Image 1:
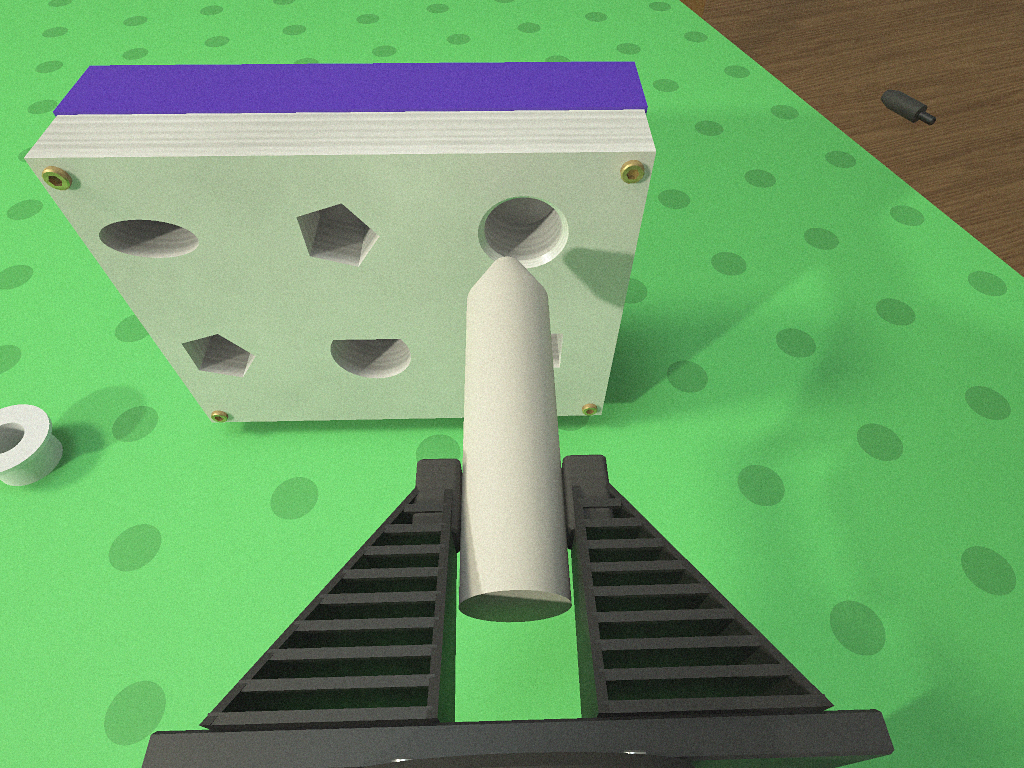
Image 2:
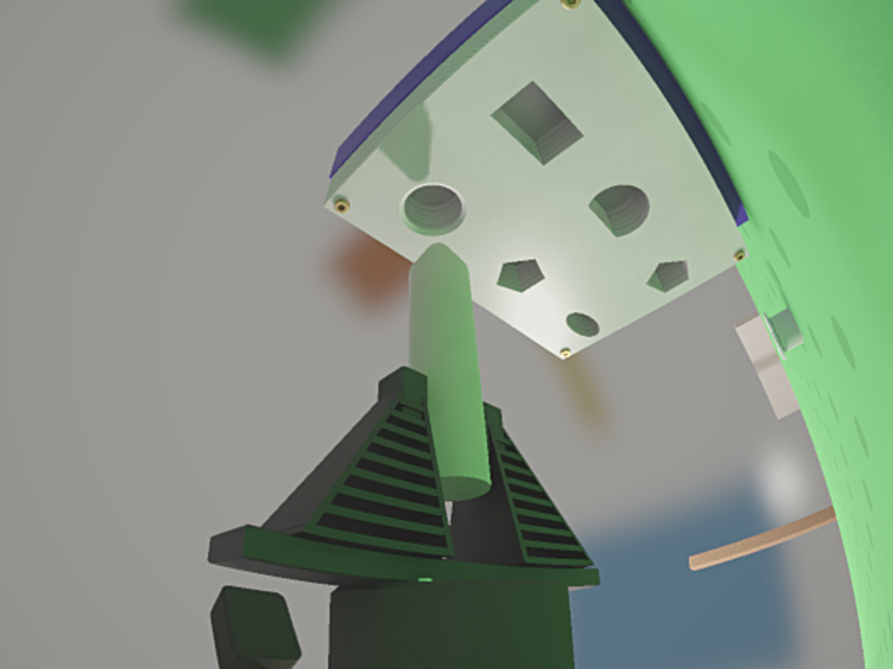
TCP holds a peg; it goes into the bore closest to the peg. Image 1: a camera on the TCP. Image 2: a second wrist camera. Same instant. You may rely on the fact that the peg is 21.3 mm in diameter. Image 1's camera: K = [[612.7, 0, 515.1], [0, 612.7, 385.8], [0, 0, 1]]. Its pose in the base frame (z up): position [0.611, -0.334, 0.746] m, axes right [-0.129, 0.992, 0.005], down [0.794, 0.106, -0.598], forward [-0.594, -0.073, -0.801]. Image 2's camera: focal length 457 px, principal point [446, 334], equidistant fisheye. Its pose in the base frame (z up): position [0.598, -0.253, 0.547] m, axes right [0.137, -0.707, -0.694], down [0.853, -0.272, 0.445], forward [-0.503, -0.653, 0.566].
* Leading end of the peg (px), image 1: [506, 267]
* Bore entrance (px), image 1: [523, 234]
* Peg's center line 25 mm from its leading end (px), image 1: [508, 338]
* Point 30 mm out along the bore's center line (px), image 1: [527, 308]
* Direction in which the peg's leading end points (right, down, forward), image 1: [-0.03, -0.82, 0.58]
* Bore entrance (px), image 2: [432, 210]
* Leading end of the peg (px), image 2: [438, 250]
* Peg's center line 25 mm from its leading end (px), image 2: [440, 300]
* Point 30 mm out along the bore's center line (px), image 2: [433, 263]
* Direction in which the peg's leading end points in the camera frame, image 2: [-0.04, -0.79, 0.61]
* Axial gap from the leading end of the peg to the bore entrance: 17 mm
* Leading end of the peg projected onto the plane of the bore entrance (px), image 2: [437, 221]
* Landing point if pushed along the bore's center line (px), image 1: [505, 226]

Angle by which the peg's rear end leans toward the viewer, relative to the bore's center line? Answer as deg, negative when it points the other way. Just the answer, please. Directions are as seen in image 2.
1

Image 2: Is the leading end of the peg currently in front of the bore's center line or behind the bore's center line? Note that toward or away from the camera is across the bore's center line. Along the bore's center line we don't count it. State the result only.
Behind

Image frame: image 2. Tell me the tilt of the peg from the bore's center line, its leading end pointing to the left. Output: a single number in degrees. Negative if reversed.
1

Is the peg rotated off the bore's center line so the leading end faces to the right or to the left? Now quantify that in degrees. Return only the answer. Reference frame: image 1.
0°
